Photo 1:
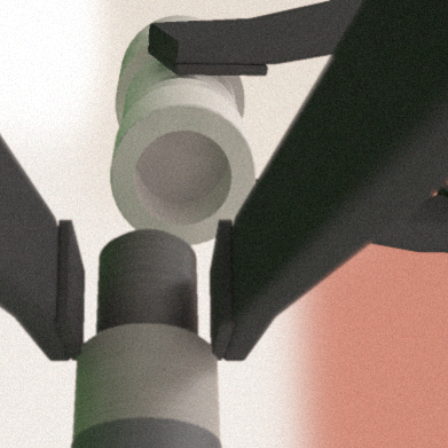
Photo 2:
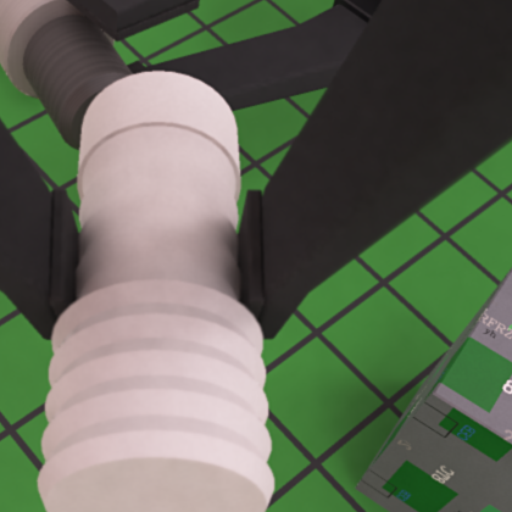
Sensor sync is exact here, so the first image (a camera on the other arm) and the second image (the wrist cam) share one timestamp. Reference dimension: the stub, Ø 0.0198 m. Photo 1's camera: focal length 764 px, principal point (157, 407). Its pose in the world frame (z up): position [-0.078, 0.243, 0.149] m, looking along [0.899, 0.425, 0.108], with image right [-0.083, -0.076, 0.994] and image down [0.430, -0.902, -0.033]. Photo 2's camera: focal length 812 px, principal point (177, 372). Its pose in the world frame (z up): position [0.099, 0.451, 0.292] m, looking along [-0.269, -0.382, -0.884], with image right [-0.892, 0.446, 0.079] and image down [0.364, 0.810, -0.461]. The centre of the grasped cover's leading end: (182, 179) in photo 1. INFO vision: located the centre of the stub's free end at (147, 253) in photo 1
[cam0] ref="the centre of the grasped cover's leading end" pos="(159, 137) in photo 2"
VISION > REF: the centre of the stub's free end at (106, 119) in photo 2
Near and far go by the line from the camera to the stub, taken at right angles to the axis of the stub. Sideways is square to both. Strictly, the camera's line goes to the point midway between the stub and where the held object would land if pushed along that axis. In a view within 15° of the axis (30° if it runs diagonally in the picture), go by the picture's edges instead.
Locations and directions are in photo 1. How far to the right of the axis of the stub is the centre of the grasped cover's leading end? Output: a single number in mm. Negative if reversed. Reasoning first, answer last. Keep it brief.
Leading end at (182, 179), stub at (147, 253)
Gap along the axis ≈ 15.9 mm
Pushed straight on, it lands at (184, 242)
Its miss has a component of 36.3 px to the right
Scale that way ≈ 5.01 px/mm
Offset = 36.3 / 5.01 = 7.2 mm
Answer: 7.2
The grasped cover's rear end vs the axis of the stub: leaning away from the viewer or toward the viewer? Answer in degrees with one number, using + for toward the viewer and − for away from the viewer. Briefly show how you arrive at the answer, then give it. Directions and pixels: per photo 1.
Leading end at (182, 179)
50 mm back along its center line: (179, 107)
If it were straight, that would be at (179, 15)
The difference has a component of 76.5 px away from the viewer
At about 3.4 px/mm, that's 76.5 / 3.4 = 22.5 mm
Its rear end leans asin(22.5 / 50) = 27° that way, so its leading end points toward the viewer
Answer: -27
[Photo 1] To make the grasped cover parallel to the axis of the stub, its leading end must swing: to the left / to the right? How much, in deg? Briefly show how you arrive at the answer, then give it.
Leading end at (182, 179)
50 mm back along its center line: (179, 107)
If it were straight, that would be at (179, 15)
The difference has a component of 1.0 px to the right
At about 4.06 px/mm, that's 1.0 / 4.06 = 0.2 mm
Its rear end leans asin(0.2 / 50) = 0° that way
Answer: 0°
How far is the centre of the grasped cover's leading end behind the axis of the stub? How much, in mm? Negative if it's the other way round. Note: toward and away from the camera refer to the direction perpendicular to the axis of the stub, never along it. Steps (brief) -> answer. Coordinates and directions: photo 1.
Photo 1: leading end at (182, 179), stub at (147, 253)
Photo 2: leading end at (159, 137), stub at (106, 119)
Let g be the gap along the axis, d the offset away from photo 1's camera, and s the offset to the right in photo 1
s ≈ 7.2 mm
In photo 1 it looks 15.0 mm out along the axis: 0.8 g - 0.6 d + 0.02 s = 15.0
In photo 2 it looks 6.8 mm across the axis (right is positive): -0.87 d + 0.49 s = 6.8
Solving: g = 15.7 mm, d = -3.8 mm
Answer: -3.8
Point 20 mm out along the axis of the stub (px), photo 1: (148, 177)
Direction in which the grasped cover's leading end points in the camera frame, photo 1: [-0.01, 0.61, -0.79]
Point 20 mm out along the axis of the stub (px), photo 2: (148, 183)
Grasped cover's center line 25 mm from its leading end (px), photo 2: (158, 231)
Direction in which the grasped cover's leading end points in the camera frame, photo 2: [-0.01, -0.83, 0.56]
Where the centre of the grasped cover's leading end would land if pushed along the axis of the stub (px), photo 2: (125, 87)
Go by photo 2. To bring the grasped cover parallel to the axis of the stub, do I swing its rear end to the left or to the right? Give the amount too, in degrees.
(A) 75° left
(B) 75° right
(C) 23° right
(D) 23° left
C
